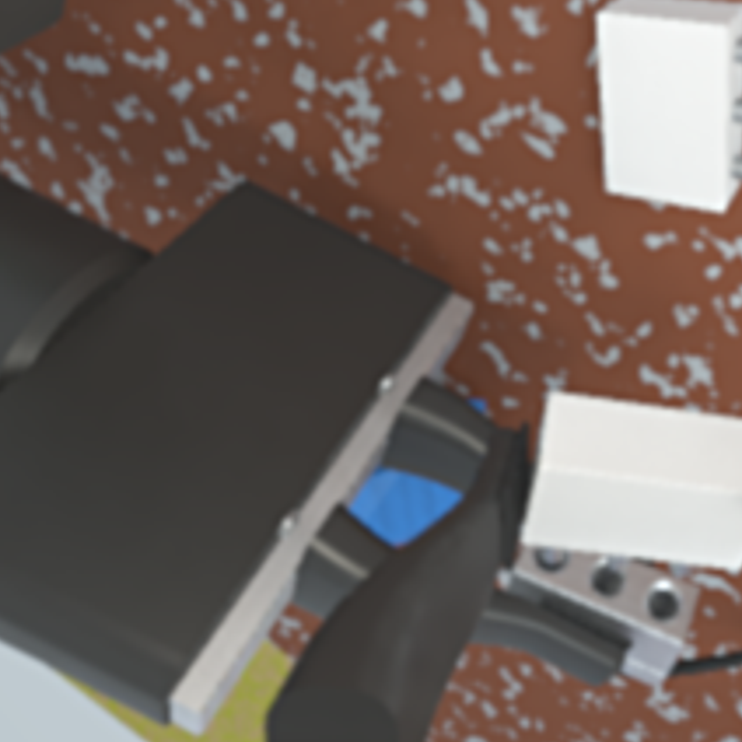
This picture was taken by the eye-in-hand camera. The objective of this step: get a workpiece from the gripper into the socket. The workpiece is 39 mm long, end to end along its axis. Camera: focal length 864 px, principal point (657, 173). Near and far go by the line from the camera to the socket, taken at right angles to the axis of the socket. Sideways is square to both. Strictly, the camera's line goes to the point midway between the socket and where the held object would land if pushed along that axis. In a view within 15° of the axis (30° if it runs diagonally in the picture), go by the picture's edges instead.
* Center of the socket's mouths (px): (607, 578)
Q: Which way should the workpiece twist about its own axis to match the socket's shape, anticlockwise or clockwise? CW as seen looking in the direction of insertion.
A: Clockwise
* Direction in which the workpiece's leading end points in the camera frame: [-0.21, 0.73, 0.65]
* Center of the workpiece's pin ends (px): (617, 557)
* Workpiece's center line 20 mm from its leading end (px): (639, 505)
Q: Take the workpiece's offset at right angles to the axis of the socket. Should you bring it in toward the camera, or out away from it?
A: Out away from it
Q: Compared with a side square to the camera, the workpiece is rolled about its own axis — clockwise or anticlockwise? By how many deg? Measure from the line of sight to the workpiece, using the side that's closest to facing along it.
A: 19° anticlockwise
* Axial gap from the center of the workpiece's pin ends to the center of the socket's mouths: 15 mm
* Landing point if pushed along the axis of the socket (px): (603, 592)
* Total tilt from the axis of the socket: 0°
